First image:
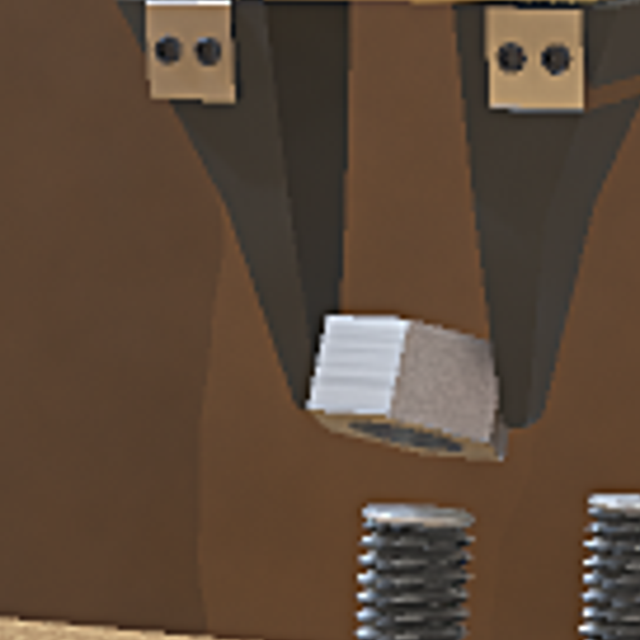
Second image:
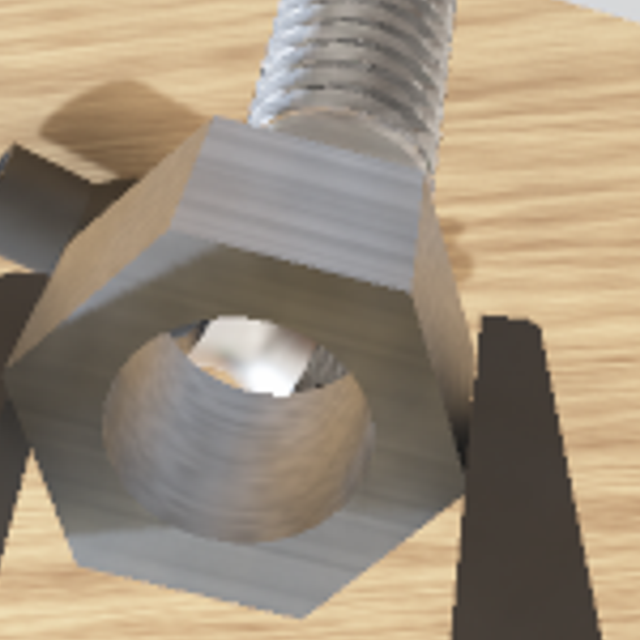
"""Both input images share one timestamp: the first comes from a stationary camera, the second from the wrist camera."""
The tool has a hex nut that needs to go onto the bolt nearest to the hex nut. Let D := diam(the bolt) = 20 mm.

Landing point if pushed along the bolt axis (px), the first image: (402, 509)
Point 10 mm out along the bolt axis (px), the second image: (316, 273)
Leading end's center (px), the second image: (274, 295)
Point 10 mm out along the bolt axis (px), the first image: (422, 453)
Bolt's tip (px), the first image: (418, 511)
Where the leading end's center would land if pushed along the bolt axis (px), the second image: (298, 186)
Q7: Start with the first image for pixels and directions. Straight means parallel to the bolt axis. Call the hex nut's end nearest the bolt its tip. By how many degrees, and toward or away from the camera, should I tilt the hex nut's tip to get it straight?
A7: 13 degrees, away from the camera.
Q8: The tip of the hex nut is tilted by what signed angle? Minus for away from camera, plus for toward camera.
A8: +13°
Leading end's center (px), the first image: (406, 436)
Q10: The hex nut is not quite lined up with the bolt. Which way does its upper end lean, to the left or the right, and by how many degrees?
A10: To the right, 8°
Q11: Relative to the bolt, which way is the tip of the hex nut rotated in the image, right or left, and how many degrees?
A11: Left, 8 degrees
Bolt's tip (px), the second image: (333, 189)
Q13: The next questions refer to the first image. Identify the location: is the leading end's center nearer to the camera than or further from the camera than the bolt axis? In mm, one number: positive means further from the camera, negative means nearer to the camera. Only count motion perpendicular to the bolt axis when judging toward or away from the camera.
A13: +1.5
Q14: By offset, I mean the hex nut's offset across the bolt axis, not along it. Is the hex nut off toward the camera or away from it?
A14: away
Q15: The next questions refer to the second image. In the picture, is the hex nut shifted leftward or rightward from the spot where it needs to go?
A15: It's shifted leftward.
